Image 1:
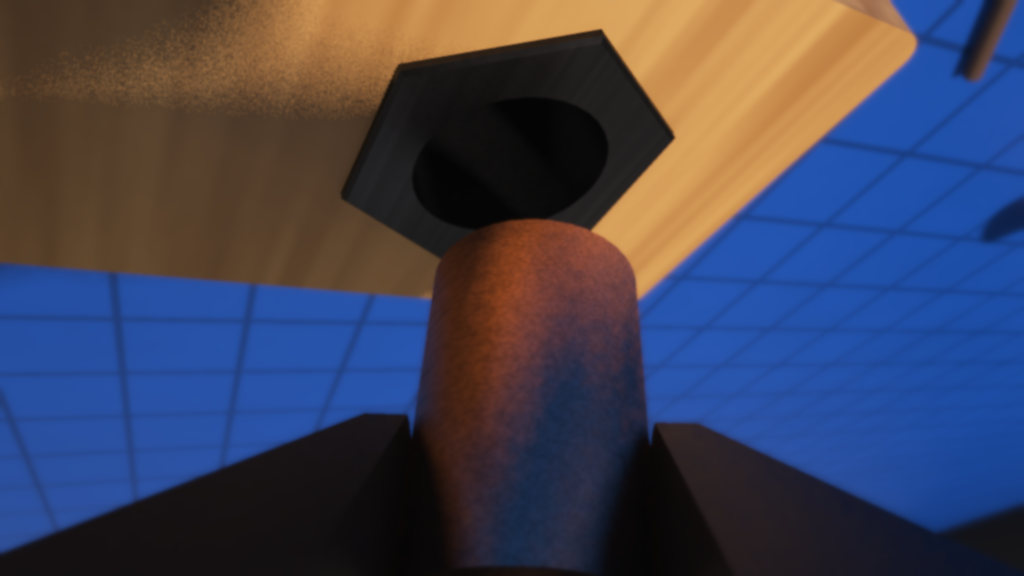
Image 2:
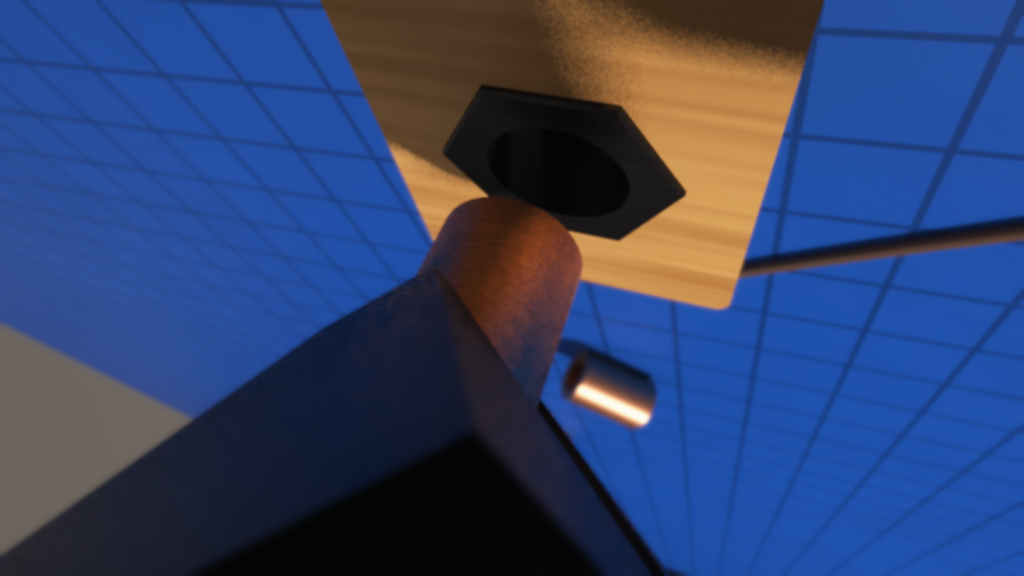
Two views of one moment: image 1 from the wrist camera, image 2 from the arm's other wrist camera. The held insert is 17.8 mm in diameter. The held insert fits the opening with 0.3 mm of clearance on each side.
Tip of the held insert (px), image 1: (534, 290)
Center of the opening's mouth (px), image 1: (511, 171)
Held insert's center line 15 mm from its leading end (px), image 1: (529, 445)
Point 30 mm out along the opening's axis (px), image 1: (592, 490)
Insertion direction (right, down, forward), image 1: [-0.19, -0.85, 0.50]
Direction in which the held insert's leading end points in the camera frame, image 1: [0.04, -0.77, 0.64]
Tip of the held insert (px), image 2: (511, 253)
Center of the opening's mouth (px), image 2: (557, 176)
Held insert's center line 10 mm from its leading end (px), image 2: (484, 314)
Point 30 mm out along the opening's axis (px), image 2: (480, 399)
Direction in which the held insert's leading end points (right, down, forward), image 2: [0.30, -0.72, 0.63]
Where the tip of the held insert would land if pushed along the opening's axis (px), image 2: (537, 177)
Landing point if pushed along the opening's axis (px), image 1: (510, 191)
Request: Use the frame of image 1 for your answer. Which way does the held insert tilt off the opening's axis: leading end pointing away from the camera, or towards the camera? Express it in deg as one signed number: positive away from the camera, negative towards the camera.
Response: 11
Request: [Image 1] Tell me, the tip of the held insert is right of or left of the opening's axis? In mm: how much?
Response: 0.6 mm left
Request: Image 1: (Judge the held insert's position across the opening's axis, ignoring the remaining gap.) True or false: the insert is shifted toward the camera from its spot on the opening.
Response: False
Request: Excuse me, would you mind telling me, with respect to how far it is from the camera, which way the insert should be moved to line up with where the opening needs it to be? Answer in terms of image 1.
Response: Nearer the camera
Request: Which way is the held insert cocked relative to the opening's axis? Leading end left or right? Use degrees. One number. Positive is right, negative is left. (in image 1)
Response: 12
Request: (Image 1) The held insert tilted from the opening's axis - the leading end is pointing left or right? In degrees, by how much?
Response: 12° right
